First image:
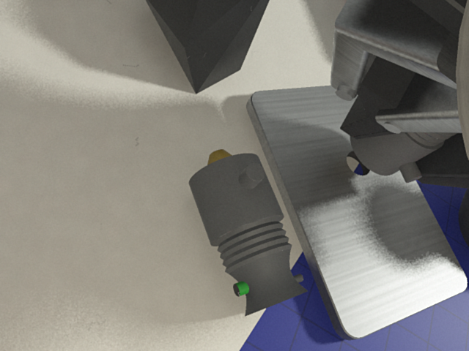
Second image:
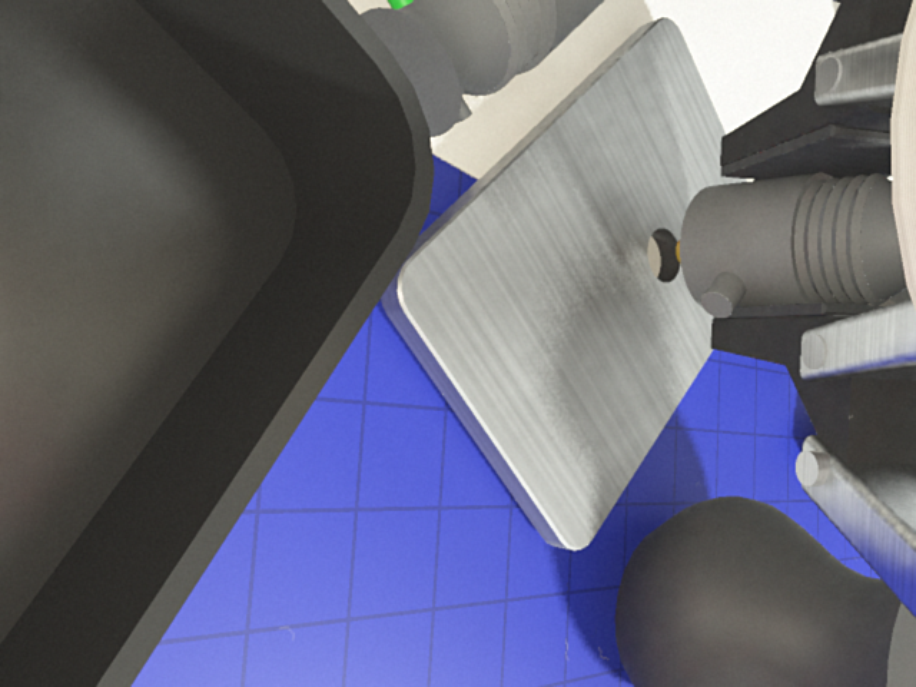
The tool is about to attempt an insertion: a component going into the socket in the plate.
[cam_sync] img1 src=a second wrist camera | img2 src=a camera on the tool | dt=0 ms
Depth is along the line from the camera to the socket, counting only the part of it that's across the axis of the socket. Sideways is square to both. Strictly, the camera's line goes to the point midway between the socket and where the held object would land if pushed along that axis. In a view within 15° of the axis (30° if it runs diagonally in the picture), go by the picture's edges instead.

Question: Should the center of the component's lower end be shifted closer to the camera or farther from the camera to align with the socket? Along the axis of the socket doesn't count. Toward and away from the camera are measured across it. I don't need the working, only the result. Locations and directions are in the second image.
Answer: Closer

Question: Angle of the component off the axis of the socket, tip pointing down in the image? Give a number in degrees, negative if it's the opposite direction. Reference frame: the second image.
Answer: -4.8

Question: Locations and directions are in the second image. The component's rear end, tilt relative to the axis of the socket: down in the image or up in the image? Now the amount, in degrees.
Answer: Down, 4.8 degrees
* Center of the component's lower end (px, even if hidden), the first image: x=363, y=155
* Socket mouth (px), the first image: x=358, y=163
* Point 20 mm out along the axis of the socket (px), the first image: x=395, y=135
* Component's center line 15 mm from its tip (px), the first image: x=393, y=134
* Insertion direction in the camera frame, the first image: [-0.35, 0.43, 0.83]
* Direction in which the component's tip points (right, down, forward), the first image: [-0.43, 0.42, 0.80]
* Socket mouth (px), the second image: x=664, y=255
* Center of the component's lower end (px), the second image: x=683, y=251
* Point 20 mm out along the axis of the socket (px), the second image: x=765, y=240
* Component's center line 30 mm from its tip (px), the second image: x=852, y=241
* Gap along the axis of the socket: 3.1 mm
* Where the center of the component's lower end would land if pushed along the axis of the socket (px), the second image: x=669, y=253
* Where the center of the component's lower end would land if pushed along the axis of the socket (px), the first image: x=358, y=158
